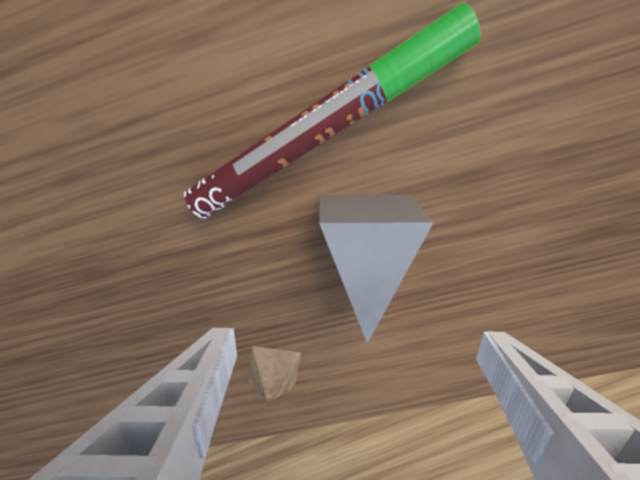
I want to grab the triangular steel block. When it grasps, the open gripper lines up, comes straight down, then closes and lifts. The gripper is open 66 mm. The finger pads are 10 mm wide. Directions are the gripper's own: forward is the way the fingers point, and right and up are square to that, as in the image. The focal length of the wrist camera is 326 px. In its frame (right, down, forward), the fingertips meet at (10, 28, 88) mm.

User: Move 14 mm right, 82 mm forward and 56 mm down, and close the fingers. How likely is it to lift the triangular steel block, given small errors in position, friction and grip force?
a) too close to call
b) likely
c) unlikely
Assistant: a

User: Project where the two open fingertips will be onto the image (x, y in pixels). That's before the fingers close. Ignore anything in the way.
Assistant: (304, 315) and (420, 317)
